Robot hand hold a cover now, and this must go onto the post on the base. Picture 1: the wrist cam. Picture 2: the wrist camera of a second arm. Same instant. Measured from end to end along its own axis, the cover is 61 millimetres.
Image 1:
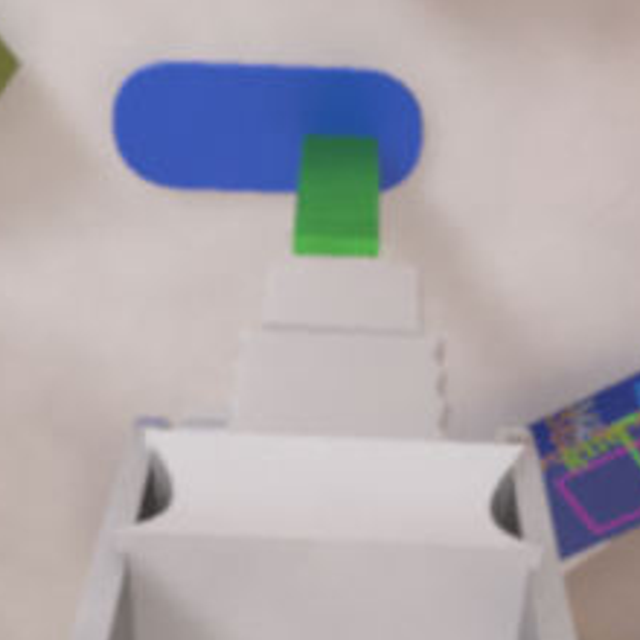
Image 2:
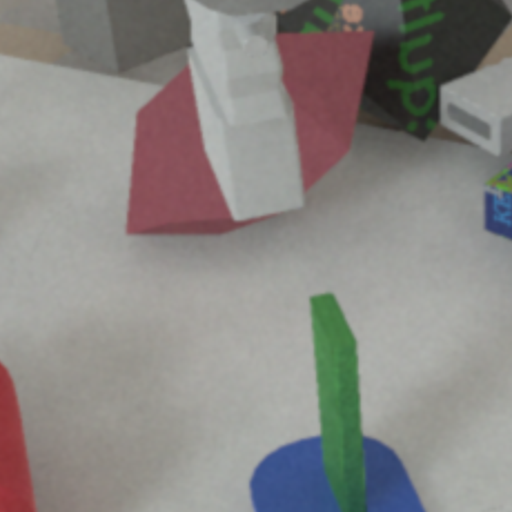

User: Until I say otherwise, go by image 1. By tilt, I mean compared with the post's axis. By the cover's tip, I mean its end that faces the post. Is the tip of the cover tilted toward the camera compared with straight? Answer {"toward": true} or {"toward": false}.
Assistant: {"toward": false}
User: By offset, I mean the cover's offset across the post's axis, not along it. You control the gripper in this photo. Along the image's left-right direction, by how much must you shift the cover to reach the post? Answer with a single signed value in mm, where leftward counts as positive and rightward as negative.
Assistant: +1.7 mm
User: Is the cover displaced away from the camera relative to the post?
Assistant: No
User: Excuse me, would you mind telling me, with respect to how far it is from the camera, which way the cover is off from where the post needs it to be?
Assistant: Too near the camera
